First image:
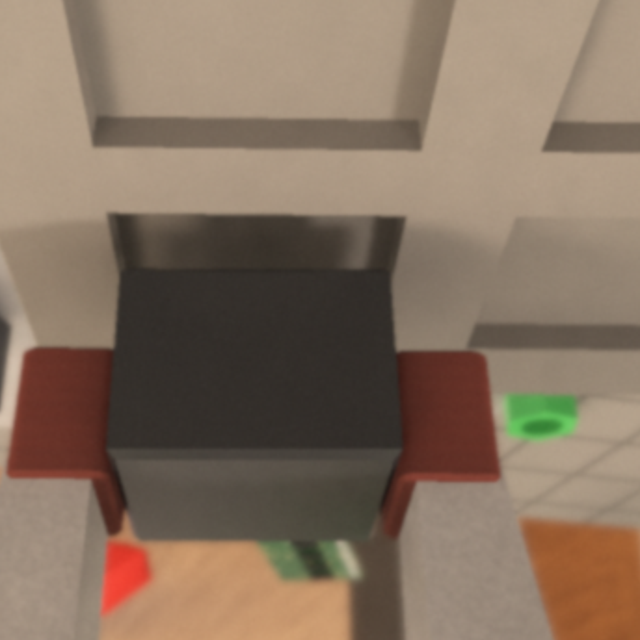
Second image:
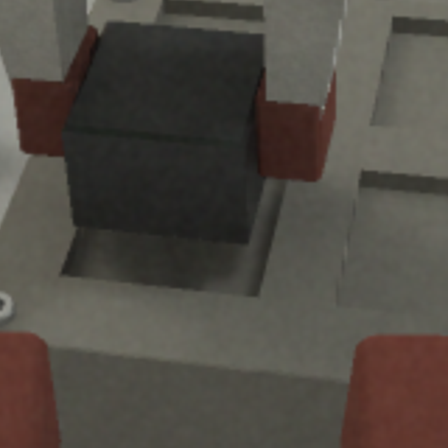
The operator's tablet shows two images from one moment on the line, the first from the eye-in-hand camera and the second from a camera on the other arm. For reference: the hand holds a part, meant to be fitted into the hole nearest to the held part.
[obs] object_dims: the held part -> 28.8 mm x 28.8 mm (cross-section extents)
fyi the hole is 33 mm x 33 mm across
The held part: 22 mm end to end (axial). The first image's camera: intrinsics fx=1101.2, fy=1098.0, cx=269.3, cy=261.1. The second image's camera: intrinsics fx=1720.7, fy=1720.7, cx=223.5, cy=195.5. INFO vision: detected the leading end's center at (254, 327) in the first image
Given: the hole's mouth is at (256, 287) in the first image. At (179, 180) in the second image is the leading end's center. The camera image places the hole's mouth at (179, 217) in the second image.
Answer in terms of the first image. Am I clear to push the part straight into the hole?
No. Move the part 2.1 mm further from the camera. Then guide it straight in.
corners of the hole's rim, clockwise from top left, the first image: (106, 212), (406, 215), (377, 348), (133, 345)
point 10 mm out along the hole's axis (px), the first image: (255, 361)
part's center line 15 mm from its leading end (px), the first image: (254, 446)
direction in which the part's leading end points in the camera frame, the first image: [0.00, -0.86, 0.51]
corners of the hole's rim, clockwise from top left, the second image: (107, 145), (292, 163), (258, 297), (59, 275)
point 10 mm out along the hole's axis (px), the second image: (175, 173)
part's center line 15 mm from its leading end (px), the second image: (174, 110)
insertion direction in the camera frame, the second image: [0.04, 0.74, 0.67]
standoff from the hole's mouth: 6.5 mm
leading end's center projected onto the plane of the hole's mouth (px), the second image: (181, 209)
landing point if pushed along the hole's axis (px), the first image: (255, 279)
